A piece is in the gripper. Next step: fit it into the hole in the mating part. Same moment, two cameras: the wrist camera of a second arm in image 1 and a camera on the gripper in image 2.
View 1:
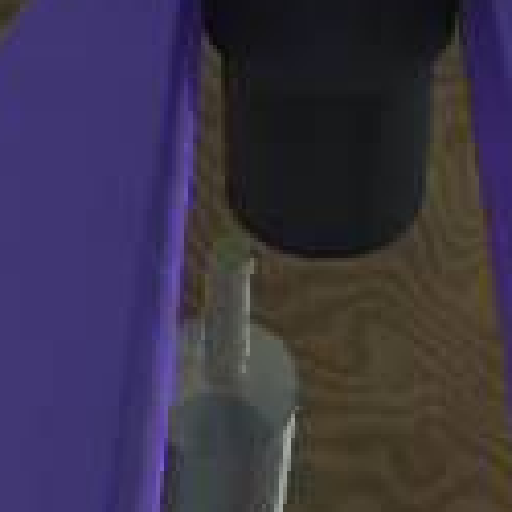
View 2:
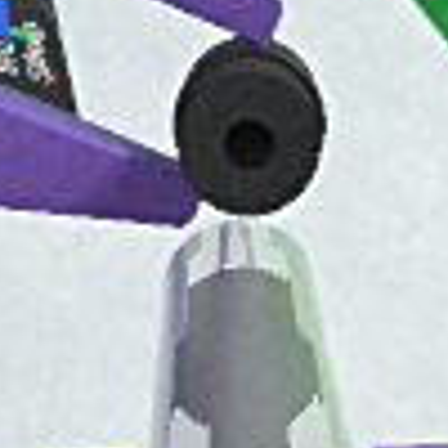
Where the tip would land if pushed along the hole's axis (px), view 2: (236, 216)
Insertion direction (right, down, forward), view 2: [0.03, -0.28, 0.96]
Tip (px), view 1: (231, 251)
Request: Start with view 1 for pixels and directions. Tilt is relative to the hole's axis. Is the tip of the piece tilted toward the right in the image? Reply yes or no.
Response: yes
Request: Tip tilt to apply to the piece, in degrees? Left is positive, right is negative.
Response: +4°
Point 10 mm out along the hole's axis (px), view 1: (323, 262)
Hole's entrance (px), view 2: (248, 145)
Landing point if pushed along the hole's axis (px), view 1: (228, 163)
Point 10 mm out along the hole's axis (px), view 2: (248, 158)
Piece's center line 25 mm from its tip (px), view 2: (240, 310)
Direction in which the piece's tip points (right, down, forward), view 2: [0.00, -0.37, 0.93]
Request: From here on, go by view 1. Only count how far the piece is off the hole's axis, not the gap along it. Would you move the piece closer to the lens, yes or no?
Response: Yes
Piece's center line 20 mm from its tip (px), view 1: (220, 381)
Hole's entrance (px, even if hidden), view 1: (325, 181)
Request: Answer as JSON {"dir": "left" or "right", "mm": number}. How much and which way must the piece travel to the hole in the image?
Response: {"dir": "right", "mm": 8}
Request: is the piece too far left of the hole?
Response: yes
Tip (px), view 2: (235, 235)
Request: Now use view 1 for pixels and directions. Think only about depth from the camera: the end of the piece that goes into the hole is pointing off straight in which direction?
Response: Toward the camera
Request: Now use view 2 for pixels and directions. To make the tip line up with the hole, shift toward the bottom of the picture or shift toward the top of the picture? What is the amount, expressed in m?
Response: 0.009 m up
